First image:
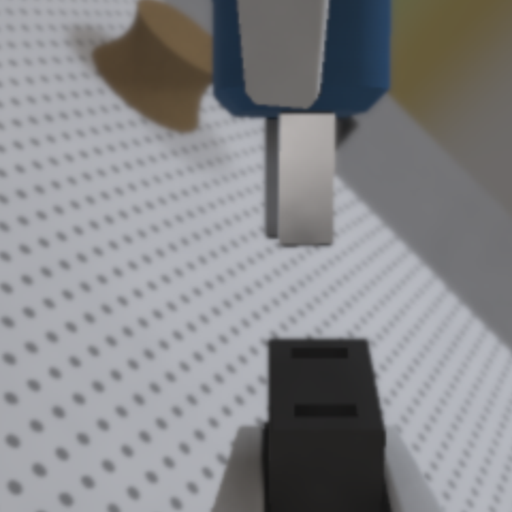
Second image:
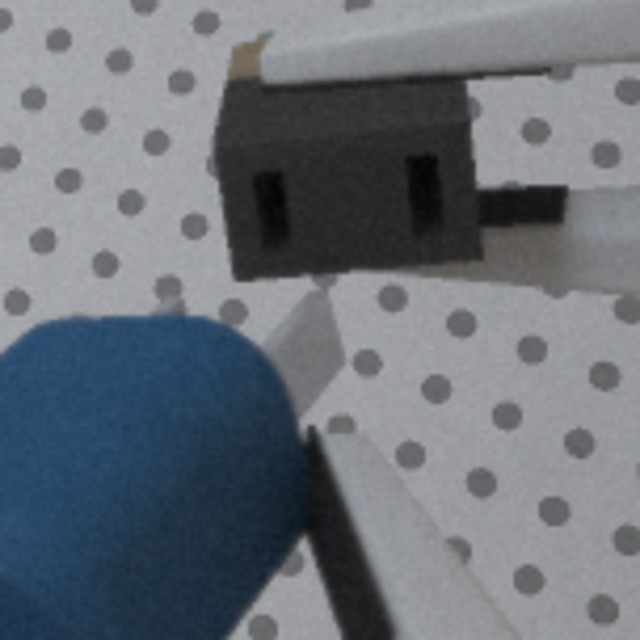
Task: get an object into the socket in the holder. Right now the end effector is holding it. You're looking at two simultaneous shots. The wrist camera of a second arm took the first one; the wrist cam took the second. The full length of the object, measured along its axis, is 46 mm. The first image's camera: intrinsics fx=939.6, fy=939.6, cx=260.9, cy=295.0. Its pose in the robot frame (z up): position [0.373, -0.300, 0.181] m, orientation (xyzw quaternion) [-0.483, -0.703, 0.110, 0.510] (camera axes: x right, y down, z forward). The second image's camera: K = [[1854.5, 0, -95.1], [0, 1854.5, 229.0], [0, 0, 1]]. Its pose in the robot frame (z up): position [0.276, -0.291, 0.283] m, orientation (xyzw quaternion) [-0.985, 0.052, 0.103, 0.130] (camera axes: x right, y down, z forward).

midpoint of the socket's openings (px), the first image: (322, 380)
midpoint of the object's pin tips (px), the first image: (296, 242)
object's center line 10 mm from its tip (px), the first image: (297, 159)
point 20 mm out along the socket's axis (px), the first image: (328, 233)
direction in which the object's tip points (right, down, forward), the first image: [0.00, 0.99, 0.14]
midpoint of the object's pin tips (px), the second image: (256, 326)
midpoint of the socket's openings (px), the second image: (347, 203)
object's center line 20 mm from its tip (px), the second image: (142, 452)
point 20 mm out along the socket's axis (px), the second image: (343, 307)
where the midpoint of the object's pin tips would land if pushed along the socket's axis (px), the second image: (267, 245)
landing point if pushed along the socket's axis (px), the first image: (294, 349)

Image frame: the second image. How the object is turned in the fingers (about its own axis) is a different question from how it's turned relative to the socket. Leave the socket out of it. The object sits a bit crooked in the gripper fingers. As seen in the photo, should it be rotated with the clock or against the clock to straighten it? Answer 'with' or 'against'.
with

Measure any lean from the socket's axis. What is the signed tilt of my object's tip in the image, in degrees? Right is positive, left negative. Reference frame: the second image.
20°

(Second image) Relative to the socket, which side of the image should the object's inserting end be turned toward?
Left

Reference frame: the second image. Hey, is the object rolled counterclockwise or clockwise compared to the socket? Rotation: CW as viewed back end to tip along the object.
counterclockwise

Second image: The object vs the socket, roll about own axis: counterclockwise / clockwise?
counterclockwise

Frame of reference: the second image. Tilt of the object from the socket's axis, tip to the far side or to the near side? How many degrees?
4 deg to the near side

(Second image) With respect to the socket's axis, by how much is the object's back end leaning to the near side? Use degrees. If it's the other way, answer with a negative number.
-4

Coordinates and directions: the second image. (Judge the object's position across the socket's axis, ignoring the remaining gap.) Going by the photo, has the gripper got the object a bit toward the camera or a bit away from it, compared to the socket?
A bit away from the camera, 4.6 mm.

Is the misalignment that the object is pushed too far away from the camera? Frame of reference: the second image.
Yes
